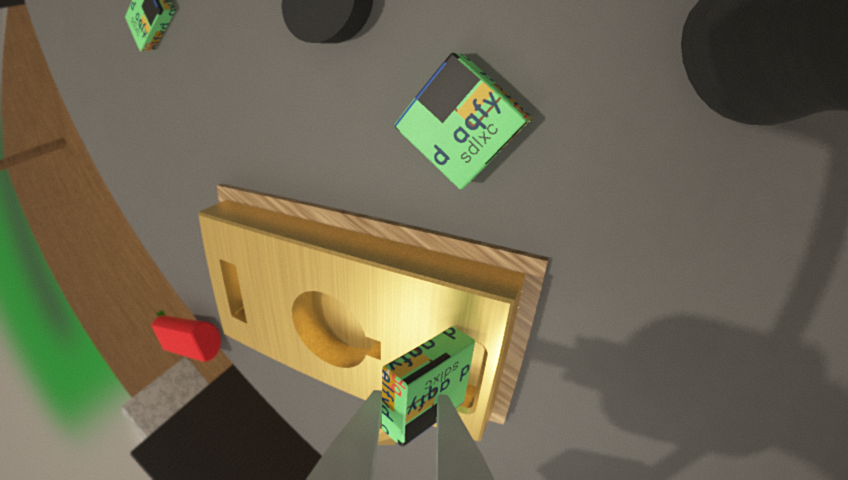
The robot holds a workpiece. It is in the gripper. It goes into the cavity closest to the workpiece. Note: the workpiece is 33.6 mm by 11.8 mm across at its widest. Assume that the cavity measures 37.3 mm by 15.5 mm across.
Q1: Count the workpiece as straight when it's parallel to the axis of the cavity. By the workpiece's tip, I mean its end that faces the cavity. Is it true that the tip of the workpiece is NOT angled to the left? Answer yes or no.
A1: yes
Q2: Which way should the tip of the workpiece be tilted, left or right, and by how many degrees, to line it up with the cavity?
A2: Left, 21 degrees
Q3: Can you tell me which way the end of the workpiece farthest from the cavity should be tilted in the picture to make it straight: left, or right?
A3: Right
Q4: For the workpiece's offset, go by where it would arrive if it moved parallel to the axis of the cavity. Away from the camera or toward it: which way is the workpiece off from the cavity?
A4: toward
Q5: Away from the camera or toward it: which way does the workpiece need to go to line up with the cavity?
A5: away
